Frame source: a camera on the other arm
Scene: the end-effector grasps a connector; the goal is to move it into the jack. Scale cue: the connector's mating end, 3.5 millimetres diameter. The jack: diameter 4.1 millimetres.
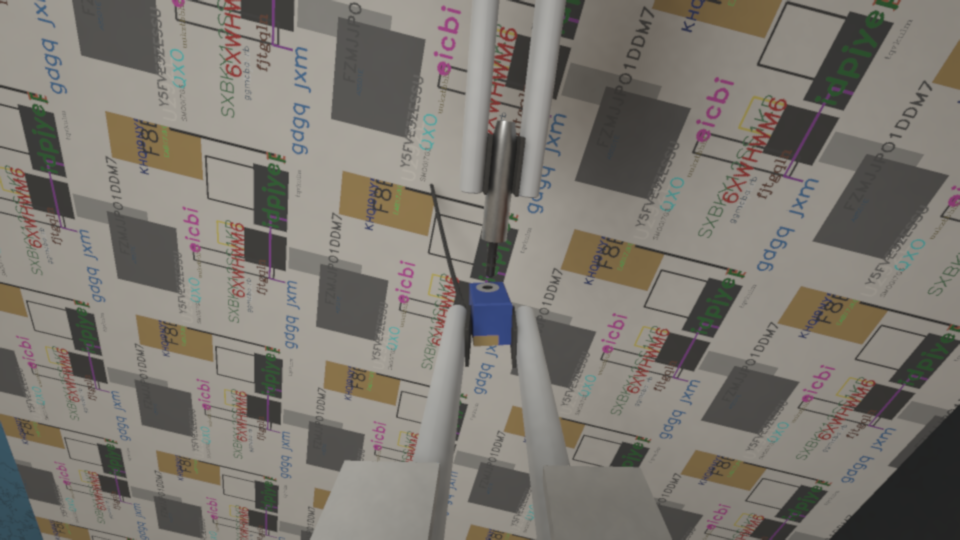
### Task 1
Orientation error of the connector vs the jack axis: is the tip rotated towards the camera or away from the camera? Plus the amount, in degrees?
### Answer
0.2° towards
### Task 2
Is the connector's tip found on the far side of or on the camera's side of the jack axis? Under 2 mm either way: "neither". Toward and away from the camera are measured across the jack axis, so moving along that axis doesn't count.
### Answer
neither
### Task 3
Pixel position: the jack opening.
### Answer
(487, 287)
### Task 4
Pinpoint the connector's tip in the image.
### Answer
(489, 276)
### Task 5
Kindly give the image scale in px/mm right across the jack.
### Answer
2.7
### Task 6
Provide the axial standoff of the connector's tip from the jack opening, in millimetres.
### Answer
4.8
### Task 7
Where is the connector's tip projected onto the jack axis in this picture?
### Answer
(487, 275)
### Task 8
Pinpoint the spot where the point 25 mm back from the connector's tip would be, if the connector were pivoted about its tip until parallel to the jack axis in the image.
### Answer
(490, 207)
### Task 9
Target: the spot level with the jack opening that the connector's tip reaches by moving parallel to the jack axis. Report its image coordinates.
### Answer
(489, 288)
